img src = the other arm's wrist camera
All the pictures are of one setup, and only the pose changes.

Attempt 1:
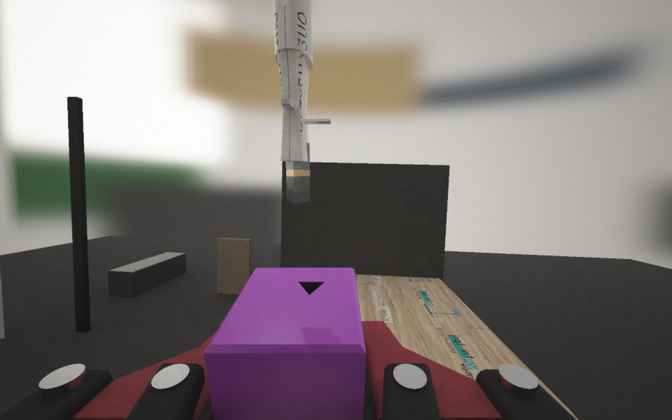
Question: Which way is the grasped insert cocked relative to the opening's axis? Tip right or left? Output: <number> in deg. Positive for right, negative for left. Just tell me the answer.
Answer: -1
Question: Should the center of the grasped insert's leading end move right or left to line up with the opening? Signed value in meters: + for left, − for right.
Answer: -0.0018
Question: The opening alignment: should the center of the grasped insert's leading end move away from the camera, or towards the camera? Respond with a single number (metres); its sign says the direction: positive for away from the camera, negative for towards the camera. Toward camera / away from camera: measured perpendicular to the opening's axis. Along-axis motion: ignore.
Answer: -0.0011
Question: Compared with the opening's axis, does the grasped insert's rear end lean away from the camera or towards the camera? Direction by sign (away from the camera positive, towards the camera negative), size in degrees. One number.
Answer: 7
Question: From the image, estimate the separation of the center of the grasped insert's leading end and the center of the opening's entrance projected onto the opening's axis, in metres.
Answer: 0.0148

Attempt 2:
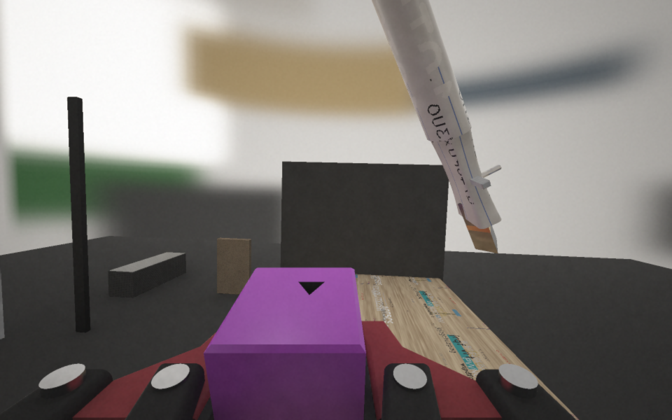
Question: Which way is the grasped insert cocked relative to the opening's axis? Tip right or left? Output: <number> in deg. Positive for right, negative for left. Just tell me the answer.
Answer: 26
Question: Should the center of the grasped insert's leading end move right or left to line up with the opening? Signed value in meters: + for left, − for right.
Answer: 0.0295
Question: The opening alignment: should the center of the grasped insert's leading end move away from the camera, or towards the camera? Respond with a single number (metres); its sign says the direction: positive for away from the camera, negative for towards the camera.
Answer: -0.0084
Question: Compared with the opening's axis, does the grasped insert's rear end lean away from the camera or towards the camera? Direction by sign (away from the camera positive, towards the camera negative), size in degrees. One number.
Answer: -12
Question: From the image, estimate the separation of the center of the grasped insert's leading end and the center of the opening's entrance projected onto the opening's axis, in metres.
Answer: 0.0070
